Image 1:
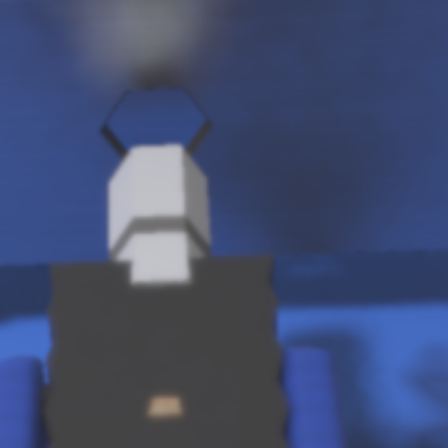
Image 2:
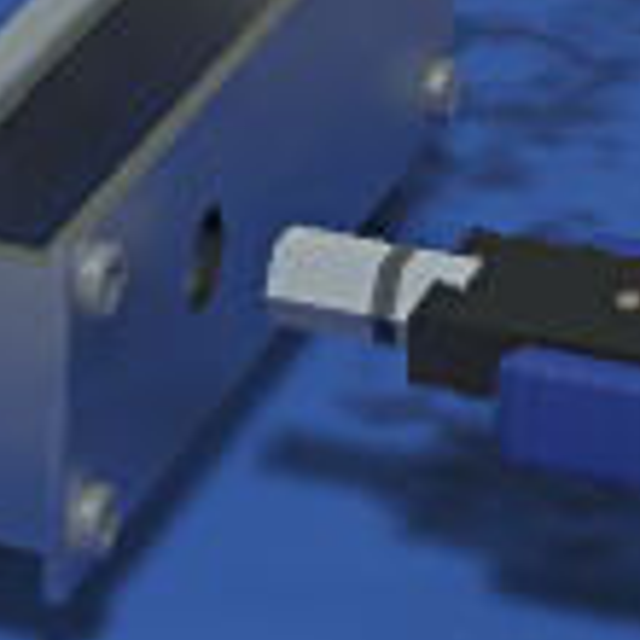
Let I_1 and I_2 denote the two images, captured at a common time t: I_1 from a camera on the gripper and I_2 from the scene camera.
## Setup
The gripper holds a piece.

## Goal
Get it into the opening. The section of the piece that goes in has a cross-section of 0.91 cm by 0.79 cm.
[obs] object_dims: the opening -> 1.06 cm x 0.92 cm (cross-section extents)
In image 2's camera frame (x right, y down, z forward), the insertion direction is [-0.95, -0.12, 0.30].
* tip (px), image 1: (157, 177)
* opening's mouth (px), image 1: (156, 128)
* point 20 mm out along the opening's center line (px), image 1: (160, 265)
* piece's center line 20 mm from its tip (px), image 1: (162, 324)
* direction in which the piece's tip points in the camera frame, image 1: [0.07, -0.72, 0.69]
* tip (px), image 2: (281, 274)
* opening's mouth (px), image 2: (205, 259)
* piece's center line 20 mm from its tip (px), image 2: (486, 312)
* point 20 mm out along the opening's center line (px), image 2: (408, 297)
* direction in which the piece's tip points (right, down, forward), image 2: [-0.95, -0.12, 0.30]
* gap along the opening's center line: 7.6 mm
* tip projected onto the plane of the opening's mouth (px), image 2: (205, 259)
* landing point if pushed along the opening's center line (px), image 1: (156, 128)
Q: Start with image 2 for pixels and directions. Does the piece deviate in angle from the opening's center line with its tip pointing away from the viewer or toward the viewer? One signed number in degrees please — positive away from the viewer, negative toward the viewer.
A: 0.0
